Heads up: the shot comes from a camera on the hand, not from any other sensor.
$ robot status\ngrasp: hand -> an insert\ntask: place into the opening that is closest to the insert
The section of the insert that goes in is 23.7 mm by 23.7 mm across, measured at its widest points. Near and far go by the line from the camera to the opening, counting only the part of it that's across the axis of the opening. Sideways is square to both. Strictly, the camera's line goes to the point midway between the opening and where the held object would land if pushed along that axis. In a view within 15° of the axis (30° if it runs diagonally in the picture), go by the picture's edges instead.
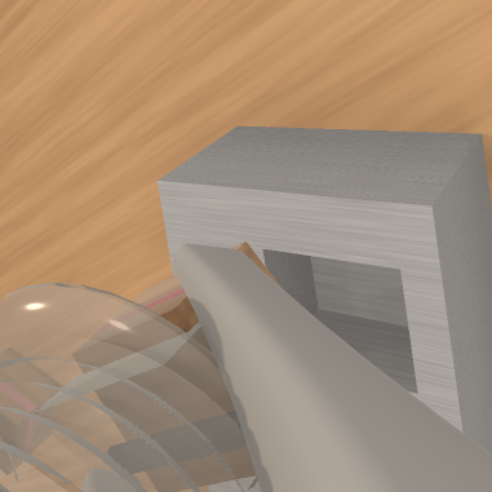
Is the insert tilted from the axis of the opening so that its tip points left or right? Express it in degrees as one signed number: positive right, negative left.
0
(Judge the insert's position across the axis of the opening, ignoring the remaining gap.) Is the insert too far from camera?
No
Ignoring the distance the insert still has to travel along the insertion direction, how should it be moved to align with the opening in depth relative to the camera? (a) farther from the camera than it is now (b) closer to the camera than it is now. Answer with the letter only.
a
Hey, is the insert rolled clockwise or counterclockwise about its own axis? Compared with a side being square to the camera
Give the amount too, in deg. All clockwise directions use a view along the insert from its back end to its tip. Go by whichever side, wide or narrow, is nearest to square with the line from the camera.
Clockwise, 19°
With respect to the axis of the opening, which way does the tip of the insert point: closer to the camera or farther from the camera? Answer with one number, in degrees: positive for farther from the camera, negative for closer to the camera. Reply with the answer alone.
0
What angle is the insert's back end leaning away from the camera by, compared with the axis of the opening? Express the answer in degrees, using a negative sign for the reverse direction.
0
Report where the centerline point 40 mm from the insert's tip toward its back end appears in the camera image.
(122,454)
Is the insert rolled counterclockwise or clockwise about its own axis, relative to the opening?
Counterclockwise
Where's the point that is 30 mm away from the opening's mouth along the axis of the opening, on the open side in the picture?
(279,395)
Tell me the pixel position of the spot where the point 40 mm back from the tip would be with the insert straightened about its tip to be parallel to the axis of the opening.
(122,454)
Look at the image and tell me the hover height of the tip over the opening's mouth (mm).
32 mm
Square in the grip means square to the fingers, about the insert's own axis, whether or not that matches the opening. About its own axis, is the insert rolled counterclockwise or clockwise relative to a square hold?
Clockwise
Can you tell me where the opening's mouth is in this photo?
(336,317)
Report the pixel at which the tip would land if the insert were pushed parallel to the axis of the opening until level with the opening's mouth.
(304,252)
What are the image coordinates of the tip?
(240,324)
